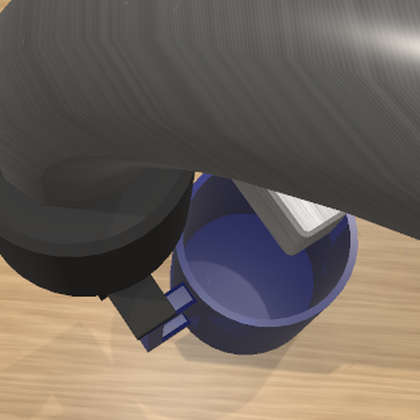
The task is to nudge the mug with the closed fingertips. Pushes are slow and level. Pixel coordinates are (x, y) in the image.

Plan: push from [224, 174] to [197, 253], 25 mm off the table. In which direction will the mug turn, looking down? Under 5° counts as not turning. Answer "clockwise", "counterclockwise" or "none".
counterclockwise
